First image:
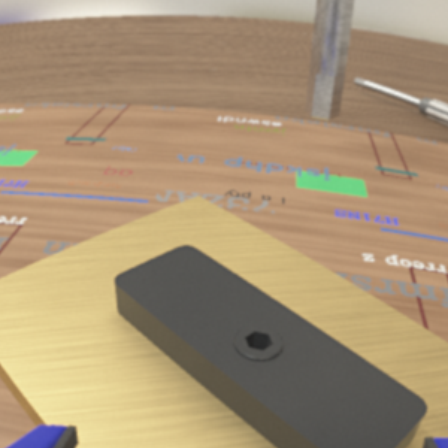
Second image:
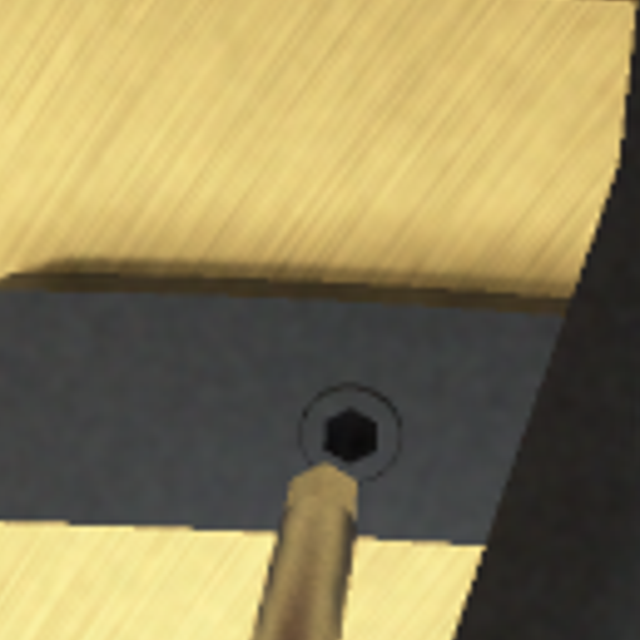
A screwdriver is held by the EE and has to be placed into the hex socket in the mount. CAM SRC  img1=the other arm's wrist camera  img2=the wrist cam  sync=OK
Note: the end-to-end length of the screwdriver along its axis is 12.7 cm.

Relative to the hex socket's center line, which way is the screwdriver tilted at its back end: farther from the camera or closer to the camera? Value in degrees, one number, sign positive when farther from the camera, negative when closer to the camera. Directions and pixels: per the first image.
-2
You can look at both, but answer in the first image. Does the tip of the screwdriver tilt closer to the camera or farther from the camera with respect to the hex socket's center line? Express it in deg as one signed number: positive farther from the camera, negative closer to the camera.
+2
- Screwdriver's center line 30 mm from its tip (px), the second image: (300, 616)
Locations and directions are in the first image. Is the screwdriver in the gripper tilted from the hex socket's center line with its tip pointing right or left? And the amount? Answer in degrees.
Right, 1°
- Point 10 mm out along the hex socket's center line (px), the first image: (262, 311)
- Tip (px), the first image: (321, 115)
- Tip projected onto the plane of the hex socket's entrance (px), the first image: (288, 323)
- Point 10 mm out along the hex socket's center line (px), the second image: (345, 458)
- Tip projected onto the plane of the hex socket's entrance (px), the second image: (358, 352)
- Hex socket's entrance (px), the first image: (258, 340)
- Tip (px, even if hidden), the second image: (324, 496)
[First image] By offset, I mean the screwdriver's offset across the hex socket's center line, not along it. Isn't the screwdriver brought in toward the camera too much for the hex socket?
No
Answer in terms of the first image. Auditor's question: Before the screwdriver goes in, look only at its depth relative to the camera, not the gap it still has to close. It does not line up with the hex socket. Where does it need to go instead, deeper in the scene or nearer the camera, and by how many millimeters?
Nearer the camera, 9 mm
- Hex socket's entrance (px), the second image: (350, 436)
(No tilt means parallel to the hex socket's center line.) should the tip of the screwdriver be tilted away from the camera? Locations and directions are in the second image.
yes
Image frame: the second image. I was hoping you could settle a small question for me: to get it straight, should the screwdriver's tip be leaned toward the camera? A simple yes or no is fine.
No
